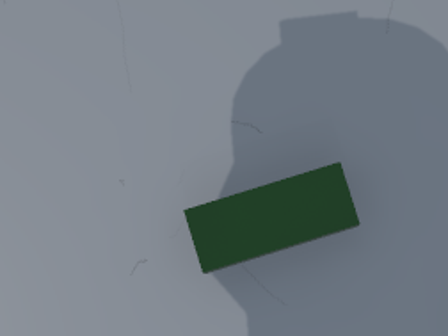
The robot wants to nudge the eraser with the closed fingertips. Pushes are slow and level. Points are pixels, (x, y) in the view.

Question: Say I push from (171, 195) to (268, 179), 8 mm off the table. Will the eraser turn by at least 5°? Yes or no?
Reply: No
